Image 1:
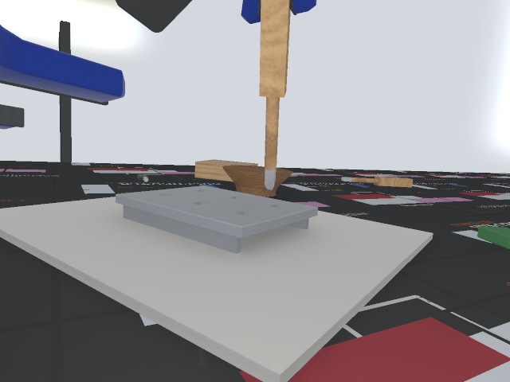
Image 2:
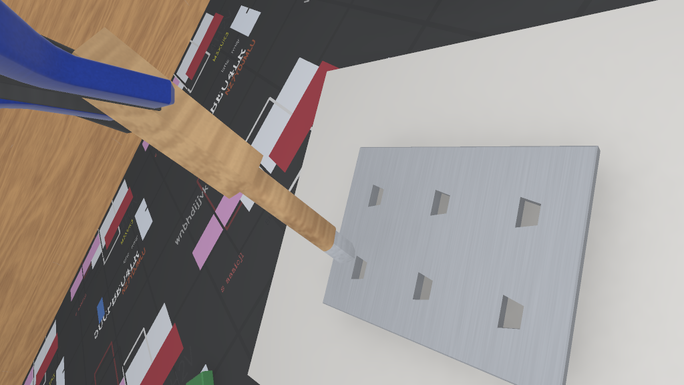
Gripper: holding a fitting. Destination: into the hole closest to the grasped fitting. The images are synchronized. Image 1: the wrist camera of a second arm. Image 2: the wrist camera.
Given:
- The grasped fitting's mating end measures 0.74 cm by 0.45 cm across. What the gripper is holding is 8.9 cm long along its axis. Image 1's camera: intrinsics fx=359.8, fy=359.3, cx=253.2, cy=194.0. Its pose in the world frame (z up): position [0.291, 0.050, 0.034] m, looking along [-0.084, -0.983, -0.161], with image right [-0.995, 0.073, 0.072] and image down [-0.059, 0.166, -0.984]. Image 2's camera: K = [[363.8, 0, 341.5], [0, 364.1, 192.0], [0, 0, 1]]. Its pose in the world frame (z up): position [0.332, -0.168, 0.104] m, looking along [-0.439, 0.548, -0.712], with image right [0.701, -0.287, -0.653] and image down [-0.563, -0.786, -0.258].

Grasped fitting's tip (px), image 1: [269, 187]
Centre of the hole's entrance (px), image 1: [277, 206]
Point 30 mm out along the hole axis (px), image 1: [282, 144]
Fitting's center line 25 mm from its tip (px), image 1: [271, 138]
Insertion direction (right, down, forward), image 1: [-0.07, 0.98, 0.16]
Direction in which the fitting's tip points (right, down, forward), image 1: [-0.01, 0.87, 0.50]
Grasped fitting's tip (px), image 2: [352, 255]
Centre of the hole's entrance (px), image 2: [359, 268]
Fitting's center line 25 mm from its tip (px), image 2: [298, 216]
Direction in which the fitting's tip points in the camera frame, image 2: [0.65, 0.56, 0.51]
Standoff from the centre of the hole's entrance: 8.8 mm
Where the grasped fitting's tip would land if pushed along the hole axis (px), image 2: [368, 259]
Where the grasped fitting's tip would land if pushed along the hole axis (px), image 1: [268, 205]
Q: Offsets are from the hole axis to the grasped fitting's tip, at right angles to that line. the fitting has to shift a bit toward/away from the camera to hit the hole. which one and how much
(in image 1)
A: away, 2.0 mm
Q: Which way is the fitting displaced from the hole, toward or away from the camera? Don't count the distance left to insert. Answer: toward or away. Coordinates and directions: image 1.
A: toward
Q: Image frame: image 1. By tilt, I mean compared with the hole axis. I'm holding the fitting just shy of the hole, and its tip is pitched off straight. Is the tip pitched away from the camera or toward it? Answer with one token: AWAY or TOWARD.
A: AWAY
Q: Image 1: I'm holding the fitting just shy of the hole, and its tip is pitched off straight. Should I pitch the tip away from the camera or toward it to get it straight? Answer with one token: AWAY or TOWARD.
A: TOWARD
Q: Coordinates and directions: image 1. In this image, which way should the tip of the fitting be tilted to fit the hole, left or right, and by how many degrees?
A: Left, 2 degrees
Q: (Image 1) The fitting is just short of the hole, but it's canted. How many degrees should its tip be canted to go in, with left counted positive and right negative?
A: +2°
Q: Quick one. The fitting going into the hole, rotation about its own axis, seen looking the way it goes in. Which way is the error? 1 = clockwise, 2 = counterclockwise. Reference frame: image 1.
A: 2
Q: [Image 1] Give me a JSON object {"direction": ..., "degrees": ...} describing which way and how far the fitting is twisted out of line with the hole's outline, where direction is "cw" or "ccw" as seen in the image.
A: {"direction": "ccw", "degrees": 28}
